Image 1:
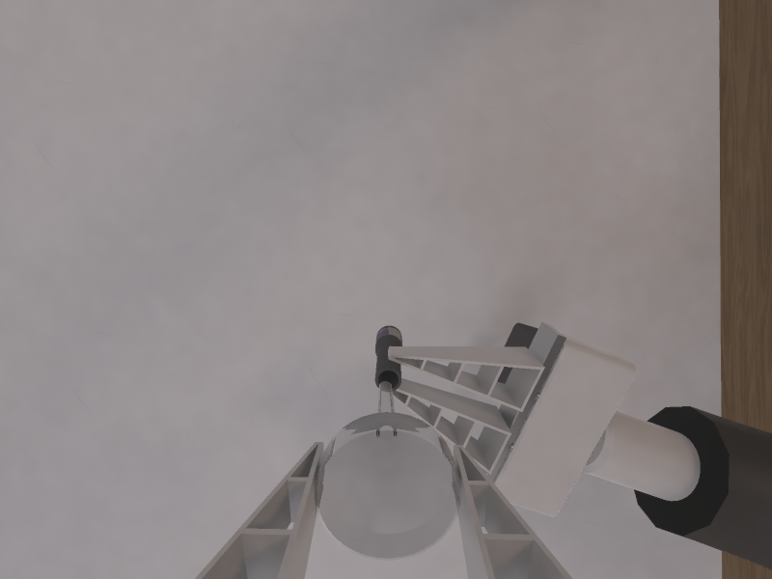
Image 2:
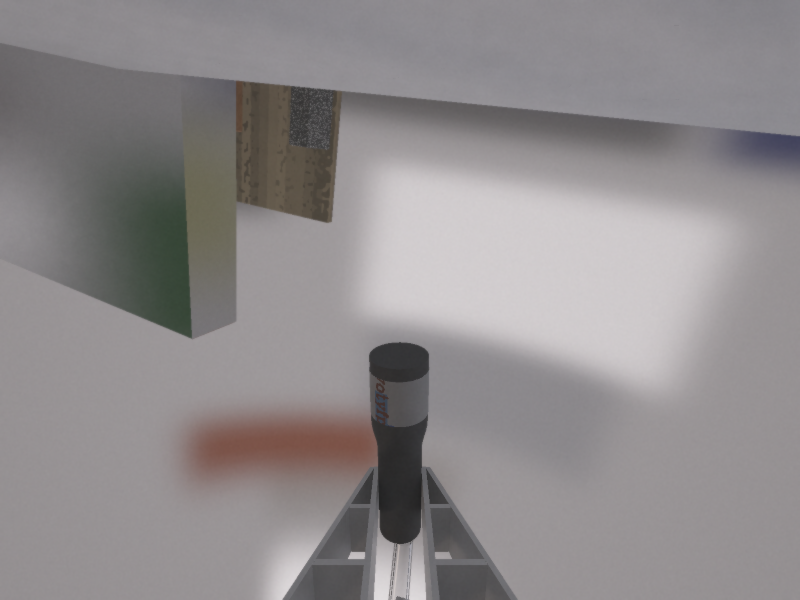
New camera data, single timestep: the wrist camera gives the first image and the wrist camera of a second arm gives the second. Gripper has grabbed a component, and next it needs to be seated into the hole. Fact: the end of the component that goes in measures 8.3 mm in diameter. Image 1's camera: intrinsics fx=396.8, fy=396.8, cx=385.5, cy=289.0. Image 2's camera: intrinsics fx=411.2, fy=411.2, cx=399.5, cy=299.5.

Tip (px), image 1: [385, 387]
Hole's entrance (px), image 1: [388, 379]
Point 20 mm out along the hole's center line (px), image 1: [387, 398]
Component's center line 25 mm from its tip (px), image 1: [386, 409]
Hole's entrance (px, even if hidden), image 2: [400, 525]
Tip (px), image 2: [404, 537]
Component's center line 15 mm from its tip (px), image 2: [401, 569]
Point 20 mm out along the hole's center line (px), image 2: [400, 568]
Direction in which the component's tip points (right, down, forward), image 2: [0.06, -0.94, -0.32]
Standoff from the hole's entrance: 0.007 m
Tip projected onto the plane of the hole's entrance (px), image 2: [404, 523]
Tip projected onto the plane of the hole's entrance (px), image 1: [385, 381]
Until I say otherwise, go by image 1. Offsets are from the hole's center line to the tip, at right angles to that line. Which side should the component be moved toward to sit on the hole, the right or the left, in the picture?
right
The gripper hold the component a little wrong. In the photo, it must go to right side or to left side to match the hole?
Right side
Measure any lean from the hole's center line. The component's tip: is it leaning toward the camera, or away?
away
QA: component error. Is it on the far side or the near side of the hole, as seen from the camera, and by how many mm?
Far side, 1 mm
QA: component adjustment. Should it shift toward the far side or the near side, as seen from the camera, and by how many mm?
Near side, 1 mm
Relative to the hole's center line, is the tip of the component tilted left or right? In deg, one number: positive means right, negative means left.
-1
